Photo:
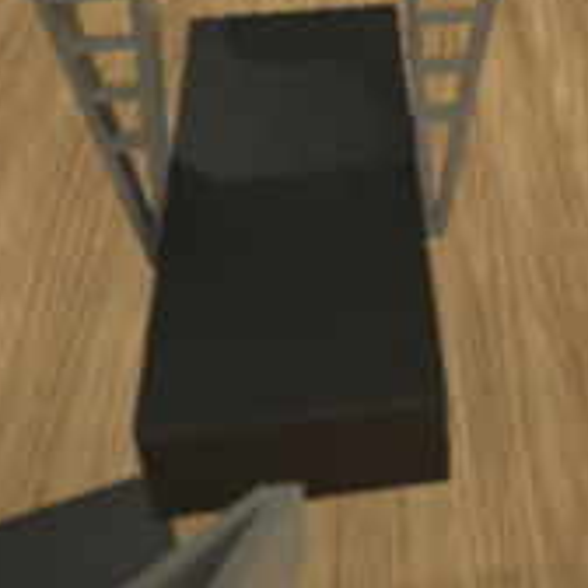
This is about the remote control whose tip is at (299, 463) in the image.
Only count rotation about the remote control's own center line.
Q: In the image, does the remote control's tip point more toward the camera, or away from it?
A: toward
